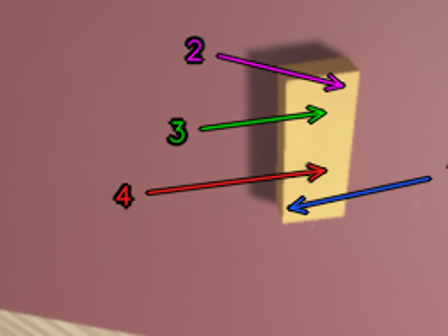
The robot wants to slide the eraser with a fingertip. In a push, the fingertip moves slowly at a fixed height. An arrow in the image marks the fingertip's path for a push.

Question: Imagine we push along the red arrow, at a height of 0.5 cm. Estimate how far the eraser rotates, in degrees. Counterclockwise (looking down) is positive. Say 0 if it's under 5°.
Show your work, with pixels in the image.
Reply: The push goes from (148, 192) to (323, 170).
In the image, it goes mostly right.
The center of mass is at (313, 145).
The push's line passes below the center of mass.
Pushing right, below the center of mass, turns it counterclockwise.
Answer: 37
